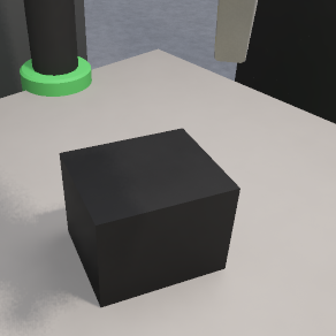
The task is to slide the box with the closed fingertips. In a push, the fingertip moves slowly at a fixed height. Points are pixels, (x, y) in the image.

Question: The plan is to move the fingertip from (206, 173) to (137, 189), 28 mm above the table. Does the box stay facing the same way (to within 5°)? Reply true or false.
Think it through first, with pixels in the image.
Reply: In the image, it goes mostly left.
The center of mass is at (144, 212). Projected to the push's height, it's at (144, 222).
The push's line passes above the center of mass.
Pushing left, above the center of mass, turns it counterclockwise.
Answer: false
